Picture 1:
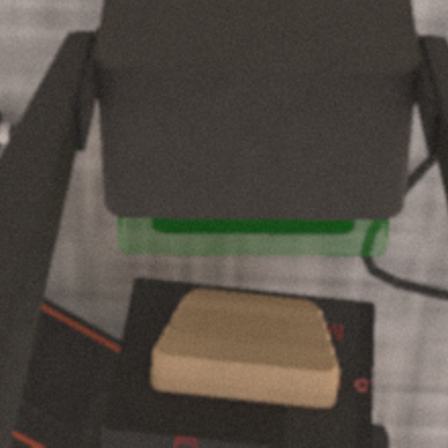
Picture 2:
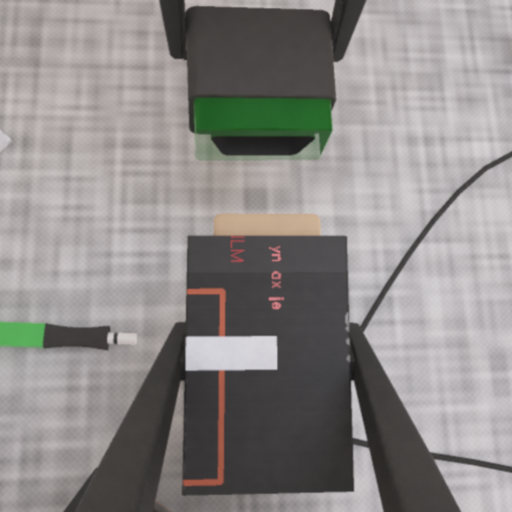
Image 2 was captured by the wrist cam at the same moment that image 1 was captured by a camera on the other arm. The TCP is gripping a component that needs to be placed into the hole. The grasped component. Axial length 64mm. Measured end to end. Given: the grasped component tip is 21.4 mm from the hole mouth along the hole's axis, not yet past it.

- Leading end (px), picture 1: [249, 328]
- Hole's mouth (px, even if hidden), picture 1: [253, 196]
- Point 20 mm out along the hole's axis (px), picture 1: [251, 296]
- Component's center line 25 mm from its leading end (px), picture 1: [239, 437]
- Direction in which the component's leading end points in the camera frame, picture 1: [0.09, -0.83, -0.55]
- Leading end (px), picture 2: [267, 220]
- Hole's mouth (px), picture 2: [261, 146]
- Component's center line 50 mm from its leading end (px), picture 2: [267, 426]
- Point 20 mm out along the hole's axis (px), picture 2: [265, 219]
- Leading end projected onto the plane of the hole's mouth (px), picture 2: [262, 139]
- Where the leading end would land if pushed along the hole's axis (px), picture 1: [252, 220]

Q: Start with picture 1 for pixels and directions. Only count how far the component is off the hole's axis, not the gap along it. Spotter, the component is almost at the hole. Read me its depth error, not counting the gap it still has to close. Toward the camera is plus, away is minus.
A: +4 mm

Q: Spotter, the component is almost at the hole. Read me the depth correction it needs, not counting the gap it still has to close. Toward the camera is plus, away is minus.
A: -4 mm

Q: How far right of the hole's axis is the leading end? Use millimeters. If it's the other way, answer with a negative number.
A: 0

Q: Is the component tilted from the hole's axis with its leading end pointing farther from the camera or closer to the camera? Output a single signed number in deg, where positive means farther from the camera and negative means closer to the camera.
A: 0

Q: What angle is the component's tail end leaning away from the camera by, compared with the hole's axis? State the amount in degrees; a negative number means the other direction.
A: 0

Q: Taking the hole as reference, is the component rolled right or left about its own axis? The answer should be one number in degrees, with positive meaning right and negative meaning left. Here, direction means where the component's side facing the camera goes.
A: -5

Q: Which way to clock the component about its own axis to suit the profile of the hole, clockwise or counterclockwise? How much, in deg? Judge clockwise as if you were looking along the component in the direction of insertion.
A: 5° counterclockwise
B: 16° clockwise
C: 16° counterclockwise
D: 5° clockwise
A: D

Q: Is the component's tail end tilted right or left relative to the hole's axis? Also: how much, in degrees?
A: Left, 3°

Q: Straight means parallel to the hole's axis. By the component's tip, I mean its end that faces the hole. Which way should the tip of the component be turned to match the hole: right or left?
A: Left

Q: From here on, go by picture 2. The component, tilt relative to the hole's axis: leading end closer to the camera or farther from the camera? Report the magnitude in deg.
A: 0°

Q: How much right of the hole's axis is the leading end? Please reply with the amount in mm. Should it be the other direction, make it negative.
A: 0

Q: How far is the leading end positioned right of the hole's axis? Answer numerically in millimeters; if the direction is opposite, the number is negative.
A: 0
